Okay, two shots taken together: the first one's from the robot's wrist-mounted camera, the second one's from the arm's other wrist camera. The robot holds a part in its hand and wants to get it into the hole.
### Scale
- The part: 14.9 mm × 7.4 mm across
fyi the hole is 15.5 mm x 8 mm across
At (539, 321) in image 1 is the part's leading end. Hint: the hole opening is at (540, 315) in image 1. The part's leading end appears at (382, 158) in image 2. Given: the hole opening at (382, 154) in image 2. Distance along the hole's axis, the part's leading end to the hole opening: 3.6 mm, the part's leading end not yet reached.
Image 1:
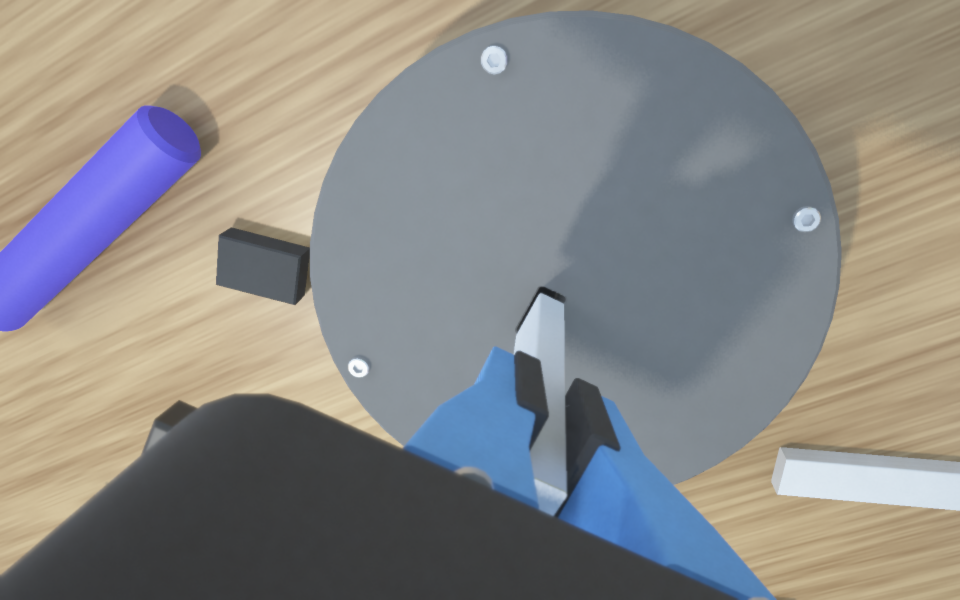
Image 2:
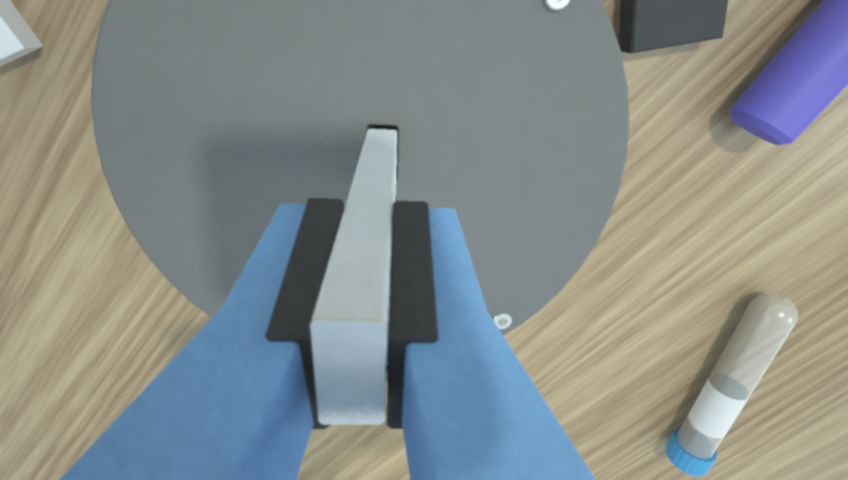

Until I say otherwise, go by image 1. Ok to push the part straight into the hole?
Yes. It's lined up and straight, so guide it straight in.
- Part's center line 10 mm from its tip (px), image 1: (538, 337)
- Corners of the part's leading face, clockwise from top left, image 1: (540, 292), (565, 304), (539, 348), (515, 337)
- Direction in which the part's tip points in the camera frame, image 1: [0.10, -0.40, 0.91]
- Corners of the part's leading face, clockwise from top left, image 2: (367, 128), (397, 130), (395, 186), (367, 185)
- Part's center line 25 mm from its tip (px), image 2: (376, 195)
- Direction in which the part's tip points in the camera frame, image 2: [-0.04, -0.47, 0.88]
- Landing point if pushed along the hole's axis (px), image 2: (382, 154)
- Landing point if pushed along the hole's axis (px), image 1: (540, 315)

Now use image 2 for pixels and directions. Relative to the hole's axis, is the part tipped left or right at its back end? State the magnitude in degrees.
0°
